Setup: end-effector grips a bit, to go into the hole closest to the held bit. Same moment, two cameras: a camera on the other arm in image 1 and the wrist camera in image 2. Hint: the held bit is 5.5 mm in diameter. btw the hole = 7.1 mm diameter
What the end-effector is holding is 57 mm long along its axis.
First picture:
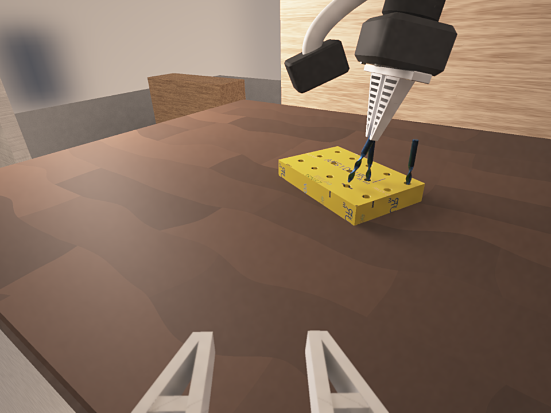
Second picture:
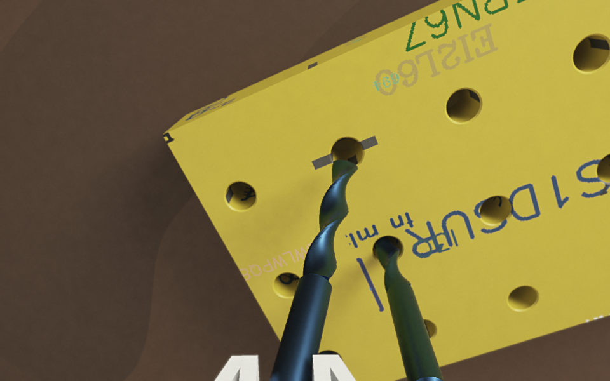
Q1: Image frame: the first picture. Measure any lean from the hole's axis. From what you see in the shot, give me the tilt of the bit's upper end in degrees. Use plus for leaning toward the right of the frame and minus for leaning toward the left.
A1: 20°

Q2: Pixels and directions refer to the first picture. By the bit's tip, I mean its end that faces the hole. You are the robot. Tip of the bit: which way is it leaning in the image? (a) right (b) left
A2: b

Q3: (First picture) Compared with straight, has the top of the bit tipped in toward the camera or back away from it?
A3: It has tipped 5 degrees in toward the camera.

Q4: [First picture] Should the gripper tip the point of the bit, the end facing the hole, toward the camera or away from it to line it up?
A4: Toward the camera
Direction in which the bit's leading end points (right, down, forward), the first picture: [-0.30, 0.75, 0.59]
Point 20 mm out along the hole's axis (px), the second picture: (353, 187)
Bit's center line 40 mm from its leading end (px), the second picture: (303, 329)
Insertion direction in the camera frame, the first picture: [0.02, 0.88, 0.48]
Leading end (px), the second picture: (345, 165)
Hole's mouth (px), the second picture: (346, 153)
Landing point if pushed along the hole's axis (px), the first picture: (348, 186)

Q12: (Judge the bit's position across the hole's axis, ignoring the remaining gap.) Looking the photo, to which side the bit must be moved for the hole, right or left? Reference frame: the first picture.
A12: Left

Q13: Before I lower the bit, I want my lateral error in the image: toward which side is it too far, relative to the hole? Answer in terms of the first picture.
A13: The right.

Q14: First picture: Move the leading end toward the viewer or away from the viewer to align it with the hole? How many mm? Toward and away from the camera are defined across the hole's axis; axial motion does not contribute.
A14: Away, 0.2 mm
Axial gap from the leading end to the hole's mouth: 5.0 mm
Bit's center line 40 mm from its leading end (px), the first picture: (368, 144)
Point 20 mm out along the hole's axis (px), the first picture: (348, 166)
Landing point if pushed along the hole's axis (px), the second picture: (344, 157)
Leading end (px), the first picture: (348, 181)
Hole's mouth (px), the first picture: (347, 185)

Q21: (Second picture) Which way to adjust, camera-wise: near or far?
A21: Near.
